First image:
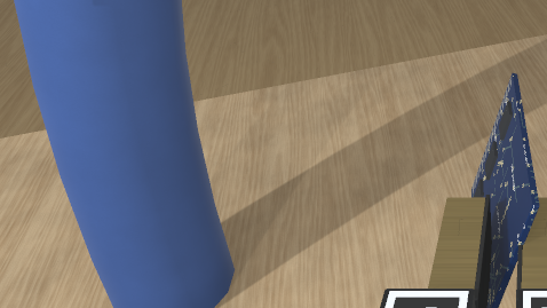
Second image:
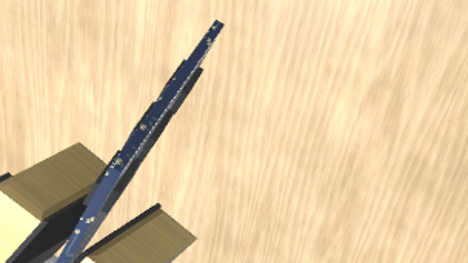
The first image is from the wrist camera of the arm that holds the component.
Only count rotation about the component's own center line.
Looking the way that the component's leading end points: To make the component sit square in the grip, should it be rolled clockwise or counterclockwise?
counterclockwise

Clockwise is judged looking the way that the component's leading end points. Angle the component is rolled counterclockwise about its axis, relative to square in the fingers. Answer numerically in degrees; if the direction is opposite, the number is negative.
-18

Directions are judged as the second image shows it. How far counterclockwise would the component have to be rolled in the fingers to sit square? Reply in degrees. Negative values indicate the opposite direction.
-18
